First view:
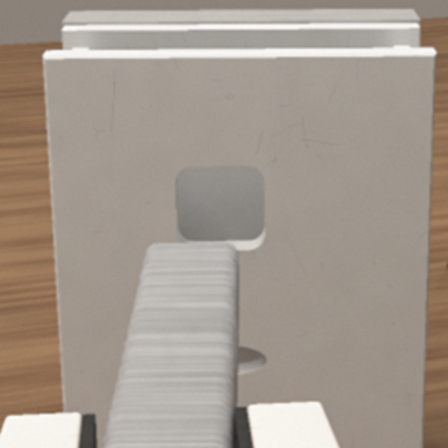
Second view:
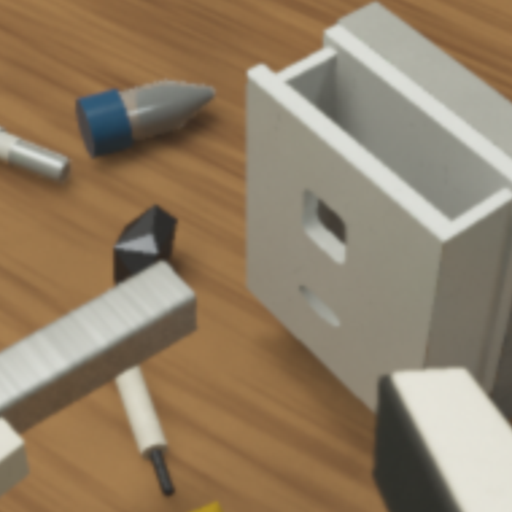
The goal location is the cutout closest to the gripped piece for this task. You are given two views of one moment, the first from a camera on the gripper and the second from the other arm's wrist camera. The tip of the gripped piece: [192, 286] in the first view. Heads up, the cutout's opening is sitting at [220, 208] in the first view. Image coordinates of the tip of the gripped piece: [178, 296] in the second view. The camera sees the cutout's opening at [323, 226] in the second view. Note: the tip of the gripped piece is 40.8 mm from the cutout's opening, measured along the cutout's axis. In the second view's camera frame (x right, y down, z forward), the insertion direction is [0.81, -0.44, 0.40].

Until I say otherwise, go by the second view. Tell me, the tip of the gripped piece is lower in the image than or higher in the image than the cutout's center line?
Higher

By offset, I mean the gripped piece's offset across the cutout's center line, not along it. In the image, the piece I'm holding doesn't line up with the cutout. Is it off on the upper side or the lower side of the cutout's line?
upper

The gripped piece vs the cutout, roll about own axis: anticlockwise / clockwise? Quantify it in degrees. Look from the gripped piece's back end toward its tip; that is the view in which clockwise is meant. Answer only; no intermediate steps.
0°
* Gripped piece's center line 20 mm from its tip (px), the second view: [106, 337]
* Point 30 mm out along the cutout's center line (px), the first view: [215, 267]

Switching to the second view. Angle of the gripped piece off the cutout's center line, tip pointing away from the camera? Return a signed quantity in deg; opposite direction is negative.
0
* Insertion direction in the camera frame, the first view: [-0.02, -0.31, 0.95]
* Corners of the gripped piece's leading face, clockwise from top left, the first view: [144, 243], [238, 242], [239, 328], [147, 329]
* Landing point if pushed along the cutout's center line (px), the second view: [315, 215]
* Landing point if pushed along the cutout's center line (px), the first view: [202, 203]
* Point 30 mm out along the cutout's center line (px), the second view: [224, 285]
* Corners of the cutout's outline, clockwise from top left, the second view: [303, 184], [347, 223], [343, 267], [301, 229]
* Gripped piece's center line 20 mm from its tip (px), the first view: [186, 340]

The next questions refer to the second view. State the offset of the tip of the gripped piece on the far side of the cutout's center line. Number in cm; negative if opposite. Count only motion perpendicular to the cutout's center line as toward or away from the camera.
0.09

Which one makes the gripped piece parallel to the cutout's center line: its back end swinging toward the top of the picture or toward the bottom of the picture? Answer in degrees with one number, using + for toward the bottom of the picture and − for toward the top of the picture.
0
